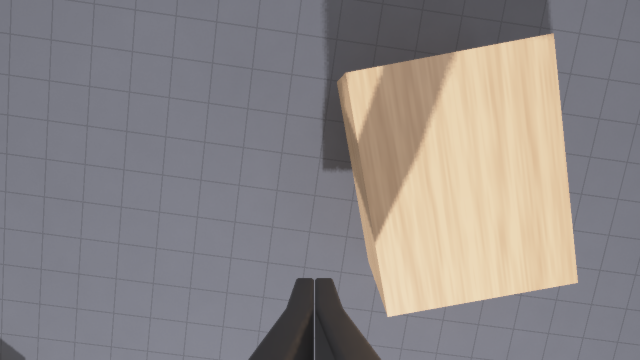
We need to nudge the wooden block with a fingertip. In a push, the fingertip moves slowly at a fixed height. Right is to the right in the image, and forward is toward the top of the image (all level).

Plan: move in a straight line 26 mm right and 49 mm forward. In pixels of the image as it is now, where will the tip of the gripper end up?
[399, 159]

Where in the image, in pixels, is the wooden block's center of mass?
[442, 170]

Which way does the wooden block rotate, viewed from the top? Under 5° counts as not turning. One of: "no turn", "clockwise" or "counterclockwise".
clockwise

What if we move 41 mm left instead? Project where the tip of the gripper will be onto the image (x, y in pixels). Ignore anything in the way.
[187, 310]

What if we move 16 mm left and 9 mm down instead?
[268, 298]
